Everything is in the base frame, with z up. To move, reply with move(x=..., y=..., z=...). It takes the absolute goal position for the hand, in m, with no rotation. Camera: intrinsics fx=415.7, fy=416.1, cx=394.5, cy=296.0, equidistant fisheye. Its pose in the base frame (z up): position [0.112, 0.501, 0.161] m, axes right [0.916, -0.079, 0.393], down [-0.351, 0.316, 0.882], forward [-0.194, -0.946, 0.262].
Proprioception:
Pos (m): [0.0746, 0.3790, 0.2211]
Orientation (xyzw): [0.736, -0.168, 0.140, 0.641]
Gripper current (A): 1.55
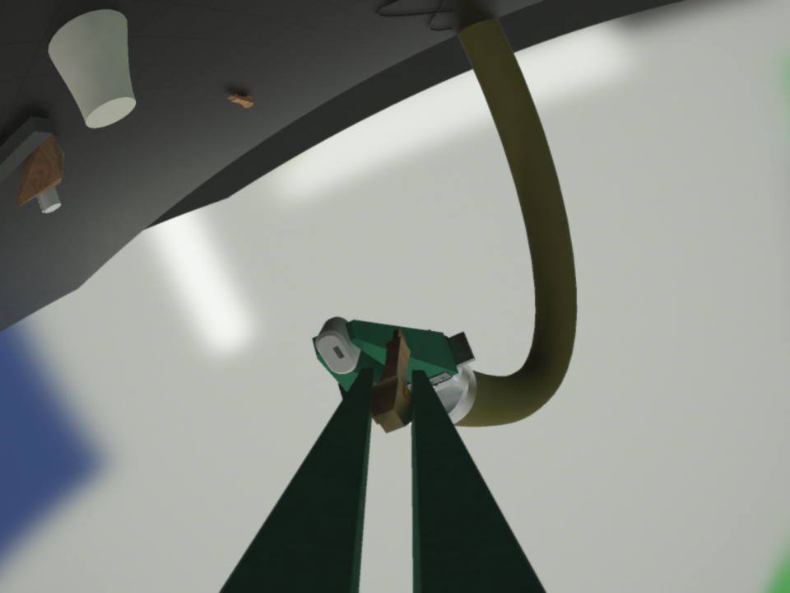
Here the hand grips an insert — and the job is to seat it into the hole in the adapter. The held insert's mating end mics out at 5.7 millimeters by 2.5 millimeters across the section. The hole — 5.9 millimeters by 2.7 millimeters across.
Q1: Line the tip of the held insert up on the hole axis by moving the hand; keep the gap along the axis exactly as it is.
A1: move(x=0.0465, y=0.3790, z=0.2204)
